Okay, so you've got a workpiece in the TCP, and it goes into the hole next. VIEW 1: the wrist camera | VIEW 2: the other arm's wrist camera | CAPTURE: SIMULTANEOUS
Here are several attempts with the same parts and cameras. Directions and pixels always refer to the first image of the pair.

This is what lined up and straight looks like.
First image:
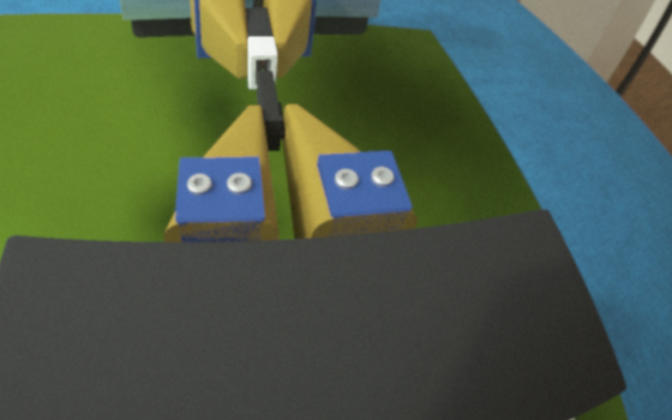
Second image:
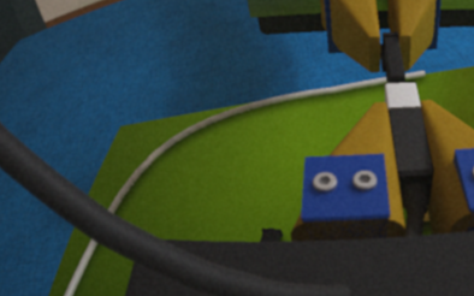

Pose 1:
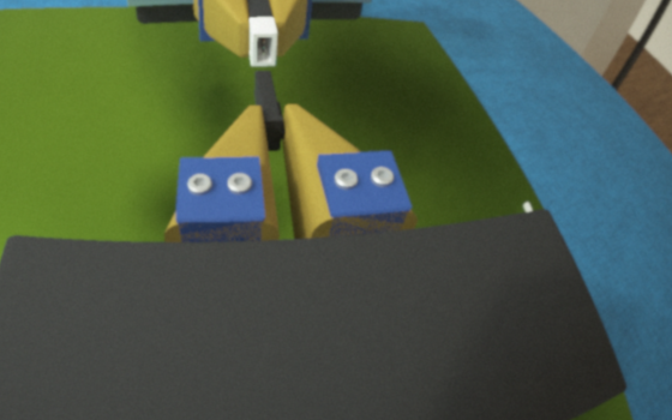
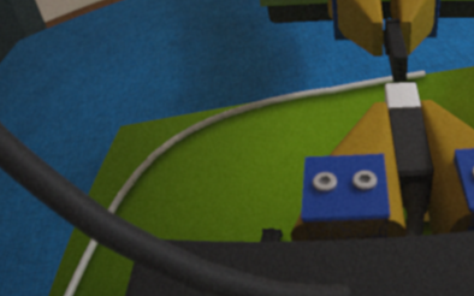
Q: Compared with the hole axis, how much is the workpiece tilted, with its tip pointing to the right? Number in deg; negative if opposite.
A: -1
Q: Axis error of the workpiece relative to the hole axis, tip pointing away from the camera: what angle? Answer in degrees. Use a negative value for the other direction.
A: 0
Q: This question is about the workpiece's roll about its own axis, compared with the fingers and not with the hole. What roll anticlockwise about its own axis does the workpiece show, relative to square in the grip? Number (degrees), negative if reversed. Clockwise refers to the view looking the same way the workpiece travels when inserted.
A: 0

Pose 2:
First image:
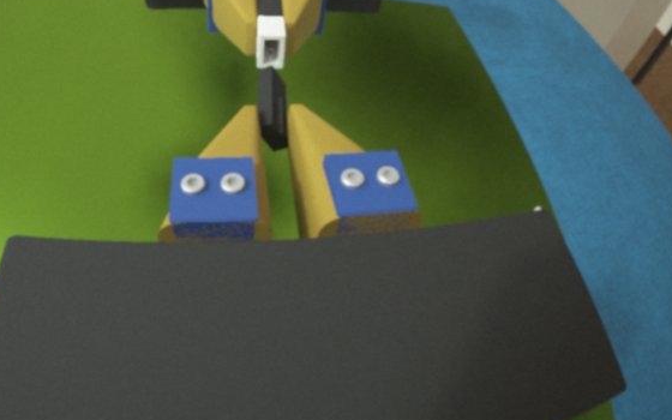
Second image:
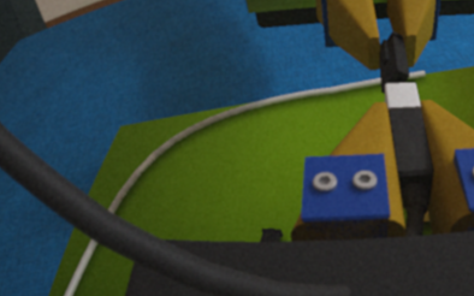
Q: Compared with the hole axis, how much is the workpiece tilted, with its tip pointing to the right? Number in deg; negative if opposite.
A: 2
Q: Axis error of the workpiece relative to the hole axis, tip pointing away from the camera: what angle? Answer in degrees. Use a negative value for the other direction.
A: -2
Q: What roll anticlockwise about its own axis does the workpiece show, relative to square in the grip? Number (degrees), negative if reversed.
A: 30

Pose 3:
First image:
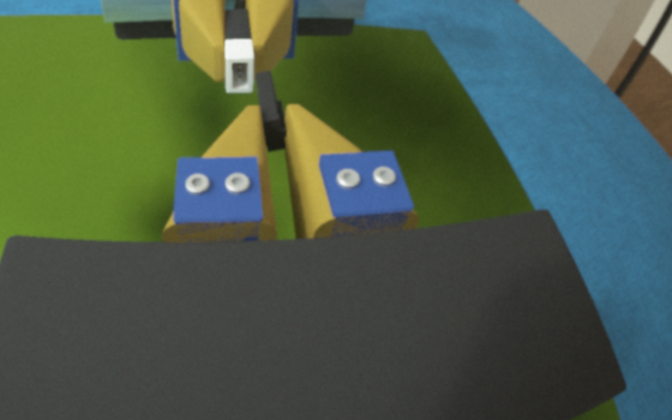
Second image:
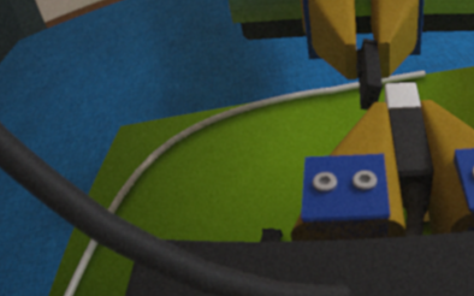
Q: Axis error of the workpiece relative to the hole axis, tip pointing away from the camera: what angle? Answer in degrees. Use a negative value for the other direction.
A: 1
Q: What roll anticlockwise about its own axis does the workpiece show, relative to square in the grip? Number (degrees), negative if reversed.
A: 14

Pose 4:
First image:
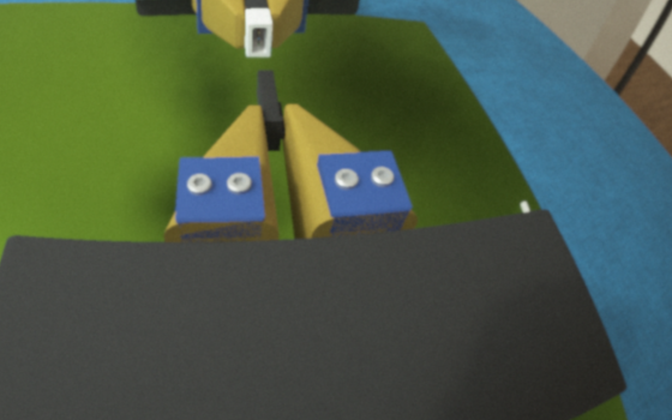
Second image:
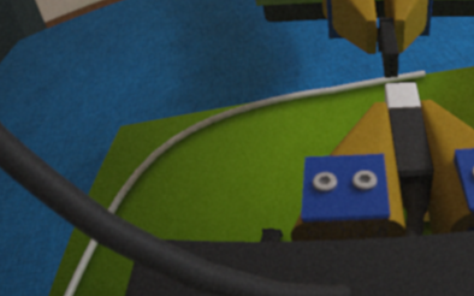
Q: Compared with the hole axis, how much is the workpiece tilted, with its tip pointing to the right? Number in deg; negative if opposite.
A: 0
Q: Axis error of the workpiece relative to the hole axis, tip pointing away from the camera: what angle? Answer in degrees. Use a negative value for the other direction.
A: -1
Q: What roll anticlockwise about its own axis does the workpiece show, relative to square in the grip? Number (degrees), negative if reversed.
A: 0

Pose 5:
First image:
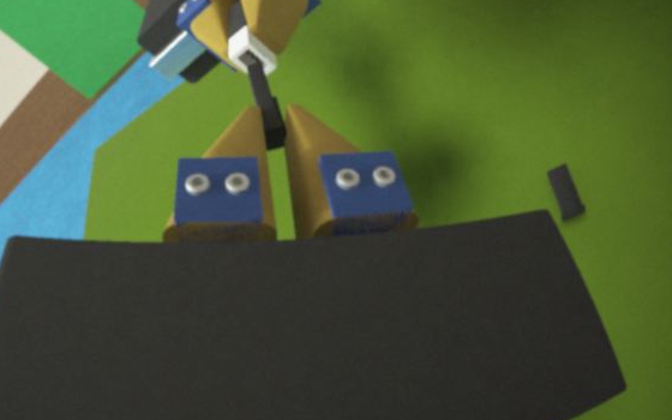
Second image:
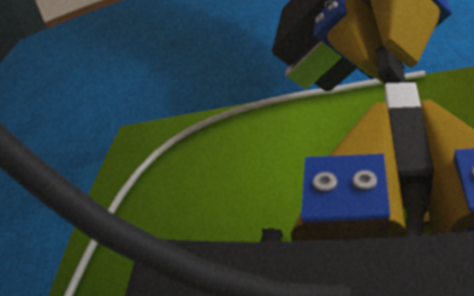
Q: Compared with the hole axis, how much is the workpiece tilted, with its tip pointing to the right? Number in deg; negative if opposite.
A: -7
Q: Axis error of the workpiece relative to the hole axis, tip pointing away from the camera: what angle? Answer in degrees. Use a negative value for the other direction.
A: -15
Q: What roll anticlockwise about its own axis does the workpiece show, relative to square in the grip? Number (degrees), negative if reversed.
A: 9
